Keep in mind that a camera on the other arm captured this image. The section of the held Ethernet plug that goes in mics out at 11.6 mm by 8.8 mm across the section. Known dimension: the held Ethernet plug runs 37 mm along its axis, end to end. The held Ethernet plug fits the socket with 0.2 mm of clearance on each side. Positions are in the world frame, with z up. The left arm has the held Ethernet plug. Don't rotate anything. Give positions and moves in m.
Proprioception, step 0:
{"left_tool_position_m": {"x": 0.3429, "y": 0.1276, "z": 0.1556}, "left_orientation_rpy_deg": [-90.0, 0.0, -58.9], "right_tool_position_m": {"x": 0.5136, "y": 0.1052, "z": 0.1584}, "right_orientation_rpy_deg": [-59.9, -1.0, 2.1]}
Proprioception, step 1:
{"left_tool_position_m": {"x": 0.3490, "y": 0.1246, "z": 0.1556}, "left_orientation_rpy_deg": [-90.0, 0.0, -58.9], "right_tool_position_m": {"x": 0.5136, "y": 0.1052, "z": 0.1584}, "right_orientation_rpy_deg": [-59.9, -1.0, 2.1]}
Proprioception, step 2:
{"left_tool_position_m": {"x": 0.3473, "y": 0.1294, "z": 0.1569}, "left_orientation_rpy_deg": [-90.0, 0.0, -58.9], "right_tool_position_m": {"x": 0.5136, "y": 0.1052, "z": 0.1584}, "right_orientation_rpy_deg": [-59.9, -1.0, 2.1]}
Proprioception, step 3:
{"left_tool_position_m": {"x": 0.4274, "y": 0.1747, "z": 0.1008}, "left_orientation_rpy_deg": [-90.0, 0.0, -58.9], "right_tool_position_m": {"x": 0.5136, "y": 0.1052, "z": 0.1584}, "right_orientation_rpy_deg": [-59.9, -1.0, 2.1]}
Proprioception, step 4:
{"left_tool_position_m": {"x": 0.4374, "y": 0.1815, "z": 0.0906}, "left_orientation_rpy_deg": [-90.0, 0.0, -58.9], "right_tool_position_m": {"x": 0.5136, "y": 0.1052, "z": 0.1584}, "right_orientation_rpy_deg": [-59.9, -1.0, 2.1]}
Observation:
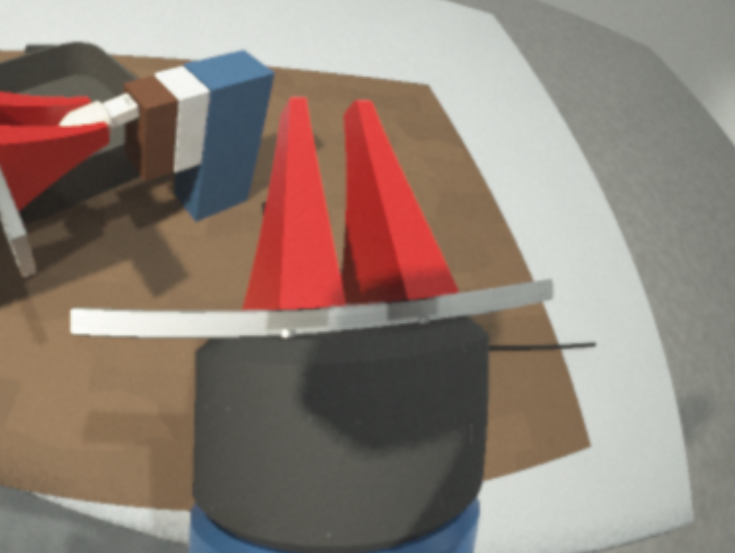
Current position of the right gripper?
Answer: {"x": 0.5136, "y": 0.1052, "z": 0.1584}
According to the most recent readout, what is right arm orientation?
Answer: [-59.9, -1.0, 2.1]
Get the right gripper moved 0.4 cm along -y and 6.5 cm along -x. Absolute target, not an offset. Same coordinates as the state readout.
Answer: {"x": 0.4486, "y": 0.1012, "z": 0.1584}
